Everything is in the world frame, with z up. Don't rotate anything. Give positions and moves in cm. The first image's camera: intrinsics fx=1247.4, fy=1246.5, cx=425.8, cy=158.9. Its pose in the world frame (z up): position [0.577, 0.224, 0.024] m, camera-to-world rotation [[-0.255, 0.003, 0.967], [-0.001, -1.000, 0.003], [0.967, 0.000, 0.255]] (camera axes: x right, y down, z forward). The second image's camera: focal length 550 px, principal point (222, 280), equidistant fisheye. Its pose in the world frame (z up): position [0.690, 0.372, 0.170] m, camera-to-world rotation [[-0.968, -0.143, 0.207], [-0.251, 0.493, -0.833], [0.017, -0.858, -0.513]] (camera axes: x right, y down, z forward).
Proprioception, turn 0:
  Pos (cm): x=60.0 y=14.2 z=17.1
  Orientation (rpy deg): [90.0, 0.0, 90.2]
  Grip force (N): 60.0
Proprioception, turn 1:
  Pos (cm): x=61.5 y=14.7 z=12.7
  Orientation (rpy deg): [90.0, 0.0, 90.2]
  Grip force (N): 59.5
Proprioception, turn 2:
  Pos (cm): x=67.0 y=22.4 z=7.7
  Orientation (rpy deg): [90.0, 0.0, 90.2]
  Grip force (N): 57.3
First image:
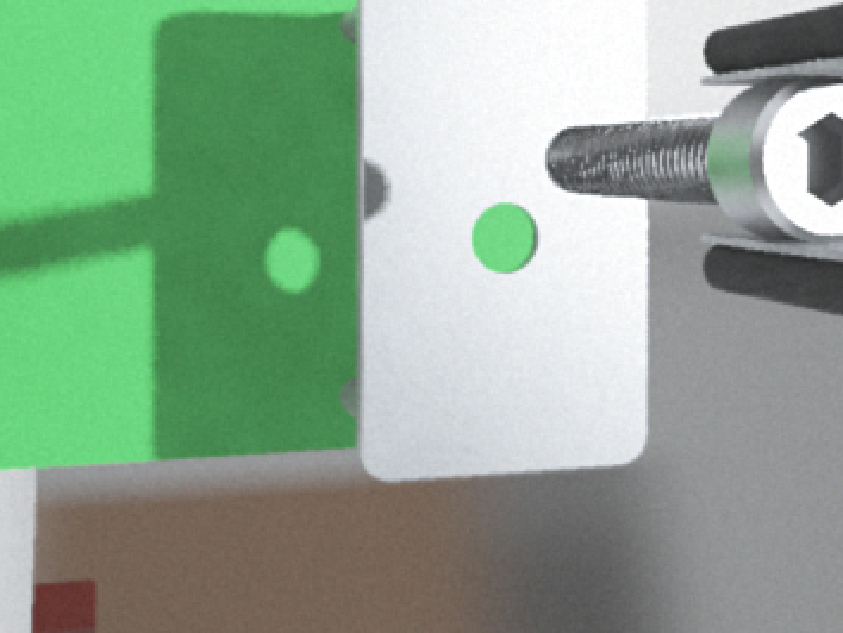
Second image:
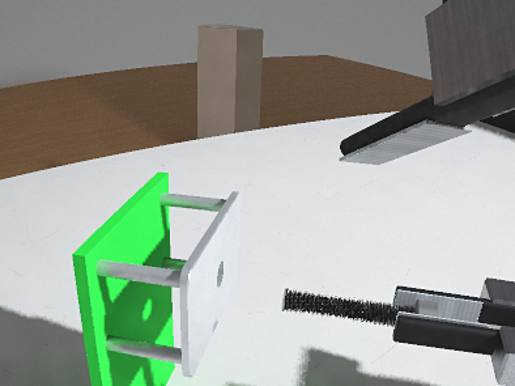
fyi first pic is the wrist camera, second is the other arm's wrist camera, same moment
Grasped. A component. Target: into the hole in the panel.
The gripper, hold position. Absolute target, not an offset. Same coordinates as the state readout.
x=67.0 y=22.4 z=7.7
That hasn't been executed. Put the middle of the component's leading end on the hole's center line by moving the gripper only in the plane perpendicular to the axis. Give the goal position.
x=67.0 y=21.4 z=7.7
